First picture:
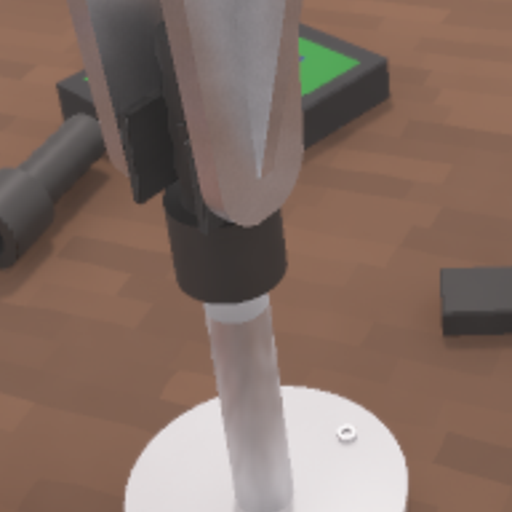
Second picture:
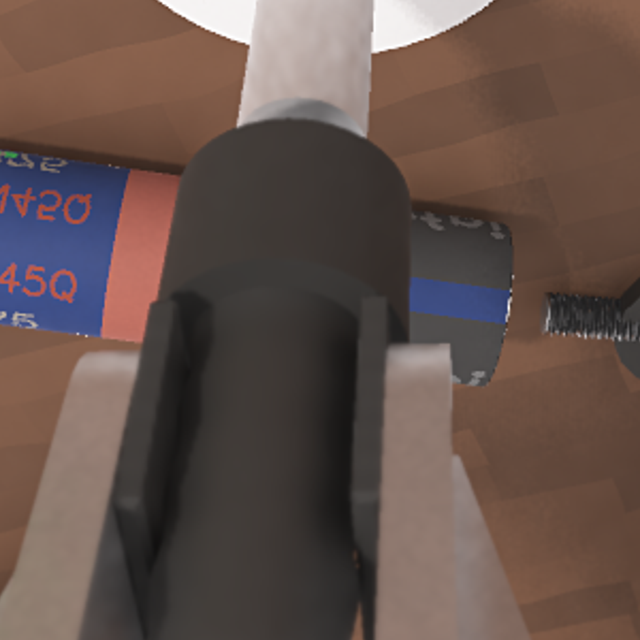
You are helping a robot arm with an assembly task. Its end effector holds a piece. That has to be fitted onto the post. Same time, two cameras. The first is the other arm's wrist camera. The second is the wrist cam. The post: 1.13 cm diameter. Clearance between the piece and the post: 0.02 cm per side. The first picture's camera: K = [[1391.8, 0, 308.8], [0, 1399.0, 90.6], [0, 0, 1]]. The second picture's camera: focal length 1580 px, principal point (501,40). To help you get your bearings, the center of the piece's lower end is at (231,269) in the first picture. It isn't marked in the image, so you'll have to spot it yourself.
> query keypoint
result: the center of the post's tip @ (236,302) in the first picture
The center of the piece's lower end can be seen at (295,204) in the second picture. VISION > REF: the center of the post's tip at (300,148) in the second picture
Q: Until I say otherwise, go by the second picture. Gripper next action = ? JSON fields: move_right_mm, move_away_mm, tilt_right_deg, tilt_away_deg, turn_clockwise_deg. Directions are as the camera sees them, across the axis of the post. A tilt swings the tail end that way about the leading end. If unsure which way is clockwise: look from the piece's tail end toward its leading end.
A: {"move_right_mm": 0.0, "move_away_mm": 0.0, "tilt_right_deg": 0, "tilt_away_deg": 0, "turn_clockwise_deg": 0}
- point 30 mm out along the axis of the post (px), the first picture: (215,157)
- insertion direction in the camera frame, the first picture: [0.09, 0.86, 0.51]
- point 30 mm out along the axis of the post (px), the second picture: (272,424)
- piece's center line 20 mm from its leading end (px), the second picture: (275,393)
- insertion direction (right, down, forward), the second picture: [-0.03, -0.60, 0.80]
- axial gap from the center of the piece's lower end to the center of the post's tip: 7 mm
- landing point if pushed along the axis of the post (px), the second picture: (300,148)
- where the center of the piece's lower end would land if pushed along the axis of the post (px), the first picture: (236,302)
